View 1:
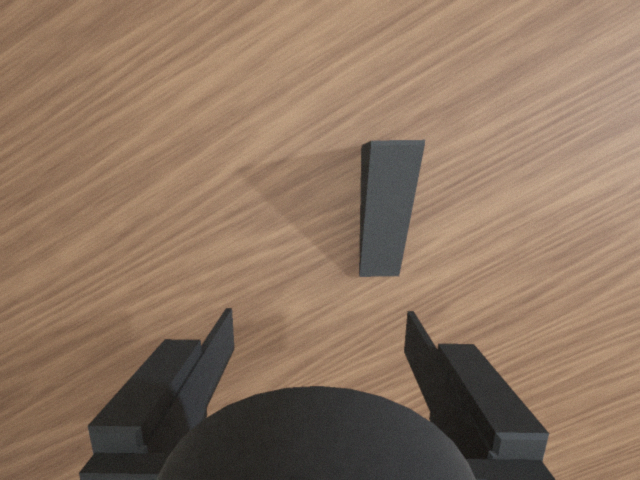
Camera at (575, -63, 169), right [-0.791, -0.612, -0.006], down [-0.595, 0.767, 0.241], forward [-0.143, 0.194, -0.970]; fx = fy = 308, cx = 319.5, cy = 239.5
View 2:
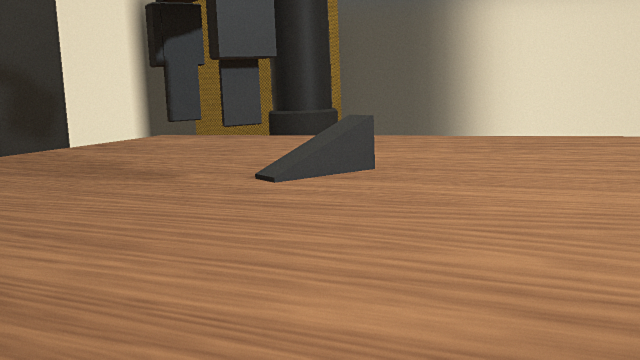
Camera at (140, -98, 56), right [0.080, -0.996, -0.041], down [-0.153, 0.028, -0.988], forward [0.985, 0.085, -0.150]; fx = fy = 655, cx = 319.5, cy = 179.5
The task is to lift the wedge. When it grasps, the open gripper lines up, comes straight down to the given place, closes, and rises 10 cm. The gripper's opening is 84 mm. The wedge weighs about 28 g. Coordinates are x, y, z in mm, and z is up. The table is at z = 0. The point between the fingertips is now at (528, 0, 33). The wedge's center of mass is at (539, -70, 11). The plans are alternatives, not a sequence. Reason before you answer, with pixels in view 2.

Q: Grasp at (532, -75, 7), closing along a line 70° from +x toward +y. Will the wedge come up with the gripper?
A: Open fingertips: (276, 160) and (404, 162)
Their height above the table: 7 mm
Way in: clear.
The fingers overlap it by 22 mm from their tips.
Width at the pads: 30 mm
Once gripped, the pads press on it head-on.
Weight: about 28 g
Center of mass: (329, 153), 4 mm horizontally from the middle of where it's gripped
The pads can hold that.
Answer: Yes.

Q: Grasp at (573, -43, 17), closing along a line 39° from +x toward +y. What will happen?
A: Open fingertips: (261, 137) and (329, 143)
Their height above the table: 17 mm
Way in: a finger hits the wedge at (344, 125).
Answer: A finger hits the wedge on the way in.

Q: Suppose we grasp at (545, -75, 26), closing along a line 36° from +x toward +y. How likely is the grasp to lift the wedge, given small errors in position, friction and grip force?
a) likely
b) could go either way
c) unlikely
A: Open fingertips: (304, 125) and (377, 131)
Their height above the table: 26 mm
Way in: clear.
The fingers overlap it by 5 mm from their tips.
Width at the pads: 22 mm
Once gripped, the pads press on it about 5° from head-on.
Weight: about 28 g
Center of mass: (329, 153), 13 mm horizontally from the middle of where it's gripped
The pads can hold that.
Answer: a

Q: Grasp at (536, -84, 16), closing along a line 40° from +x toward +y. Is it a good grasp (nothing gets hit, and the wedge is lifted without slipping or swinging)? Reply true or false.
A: Open fingertips: (313, 142) and (399, 150)
Their height above the table: 16 mm
Way in: clear.
The fingers overlap it by 16 mm from their tips.
Width at the pads: 22 mm
Once gripped, the pads press on it head-on.
Weight: about 28 g
Center of mass: (329, 153), 10 mm horizontally from the middle of where it's gripped
The pads can hold that.
Answer: true

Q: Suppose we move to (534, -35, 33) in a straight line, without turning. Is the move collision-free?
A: Path of the gripper's tip: (210, 123) to (270, 120)
Height above the table: 33 mm to 33 mm
Nothing is in the way.
Answer: Yes.
